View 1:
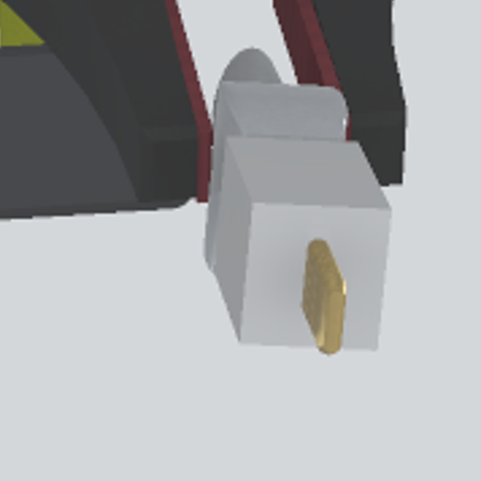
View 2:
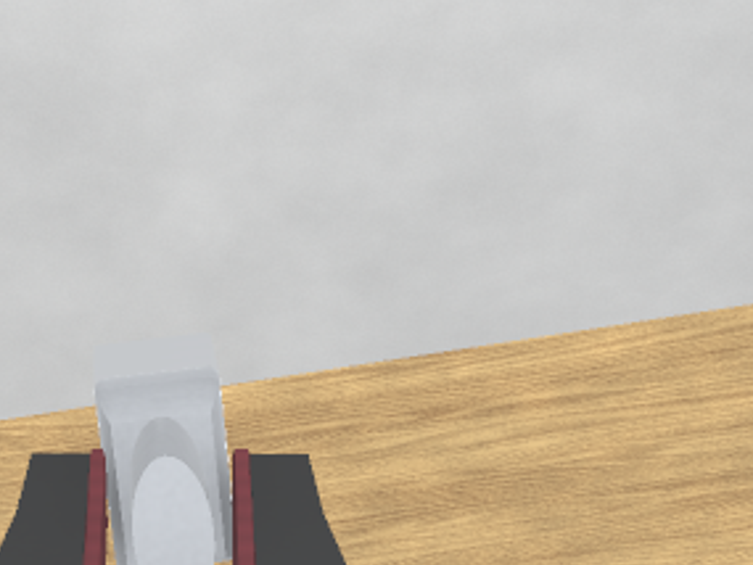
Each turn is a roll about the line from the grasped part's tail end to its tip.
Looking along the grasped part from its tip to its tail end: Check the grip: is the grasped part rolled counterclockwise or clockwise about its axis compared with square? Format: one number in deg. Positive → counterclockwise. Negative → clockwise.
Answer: -6

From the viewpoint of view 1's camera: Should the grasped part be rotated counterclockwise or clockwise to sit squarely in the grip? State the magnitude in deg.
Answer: Counterclockwise, 6 degrees
